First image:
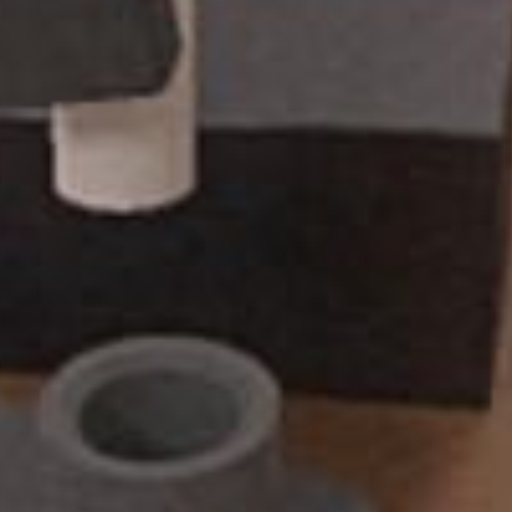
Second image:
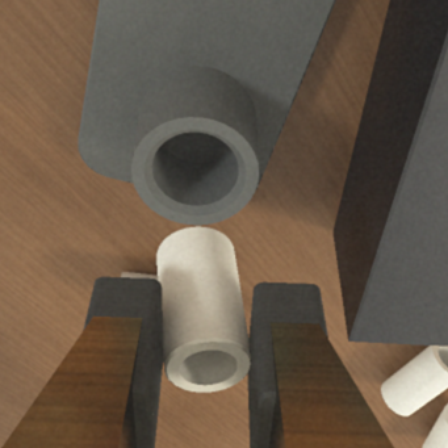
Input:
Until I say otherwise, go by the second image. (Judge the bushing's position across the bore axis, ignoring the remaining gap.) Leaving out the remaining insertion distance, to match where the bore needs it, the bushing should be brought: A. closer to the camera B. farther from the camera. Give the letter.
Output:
B
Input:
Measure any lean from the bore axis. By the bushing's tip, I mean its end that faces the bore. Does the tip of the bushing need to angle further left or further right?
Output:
Further right
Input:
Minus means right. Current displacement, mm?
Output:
-1.0 mm
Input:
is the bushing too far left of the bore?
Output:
no
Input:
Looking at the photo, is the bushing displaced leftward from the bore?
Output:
No
